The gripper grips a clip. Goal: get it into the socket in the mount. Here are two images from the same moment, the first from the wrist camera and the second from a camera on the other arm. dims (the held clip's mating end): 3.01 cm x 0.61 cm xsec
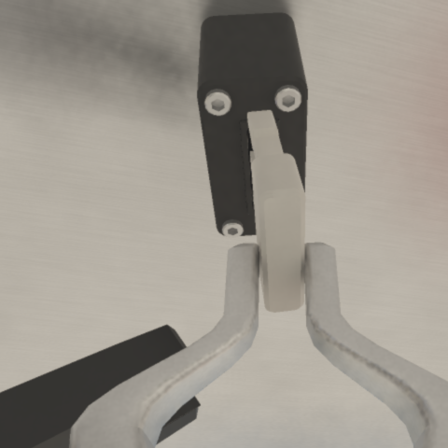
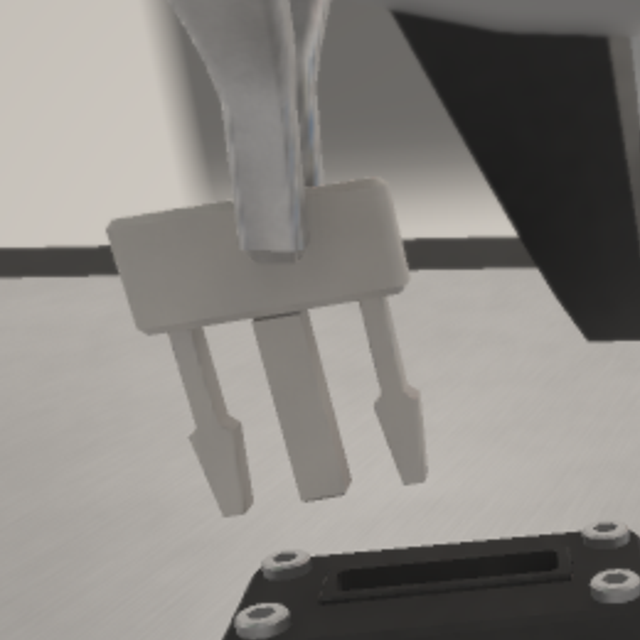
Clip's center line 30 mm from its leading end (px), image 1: (277, 231)
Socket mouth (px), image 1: (262, 171)
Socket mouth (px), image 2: (447, 570)
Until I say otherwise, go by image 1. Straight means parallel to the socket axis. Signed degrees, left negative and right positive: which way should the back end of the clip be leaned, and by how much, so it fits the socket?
-4°
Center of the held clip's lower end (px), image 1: (262, 159)
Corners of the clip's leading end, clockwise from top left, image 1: (247, 112), (271, 109), (275, 200), (253, 202)
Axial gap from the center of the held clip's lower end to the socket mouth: 13.1 mm
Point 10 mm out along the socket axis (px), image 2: (438, 504)
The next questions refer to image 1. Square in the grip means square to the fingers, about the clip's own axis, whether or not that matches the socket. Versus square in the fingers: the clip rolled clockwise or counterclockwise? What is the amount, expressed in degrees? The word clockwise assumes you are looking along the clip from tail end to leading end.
Counterclockwise, 1°
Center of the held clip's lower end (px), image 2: (327, 493)
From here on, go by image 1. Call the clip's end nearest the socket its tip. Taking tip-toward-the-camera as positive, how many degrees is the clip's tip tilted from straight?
-5 degrees
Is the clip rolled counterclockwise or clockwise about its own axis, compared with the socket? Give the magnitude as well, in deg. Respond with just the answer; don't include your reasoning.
0°
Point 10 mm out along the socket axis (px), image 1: (263, 193)
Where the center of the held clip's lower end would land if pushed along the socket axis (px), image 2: (343, 580)
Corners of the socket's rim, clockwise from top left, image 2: (338, 570), (557, 549), (559, 570), (331, 592)
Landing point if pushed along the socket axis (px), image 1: (259, 130)
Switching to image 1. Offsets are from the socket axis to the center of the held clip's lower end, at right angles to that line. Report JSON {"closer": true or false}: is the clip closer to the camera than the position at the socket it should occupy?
{"closer": true}
